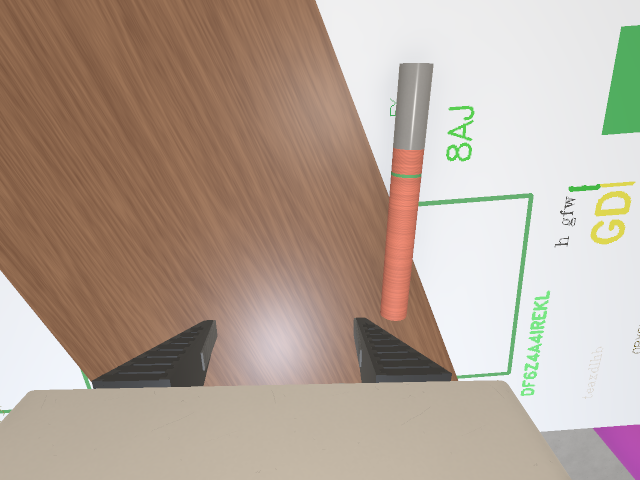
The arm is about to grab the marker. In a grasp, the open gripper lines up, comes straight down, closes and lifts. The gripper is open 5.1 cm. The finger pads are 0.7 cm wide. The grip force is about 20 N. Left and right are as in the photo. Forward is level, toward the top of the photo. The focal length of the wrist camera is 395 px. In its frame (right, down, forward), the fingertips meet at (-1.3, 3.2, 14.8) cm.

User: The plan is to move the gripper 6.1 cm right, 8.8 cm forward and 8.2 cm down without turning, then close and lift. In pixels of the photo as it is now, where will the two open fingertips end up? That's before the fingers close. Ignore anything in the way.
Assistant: (361, 77) and (465, 77)

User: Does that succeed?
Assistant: Yes.
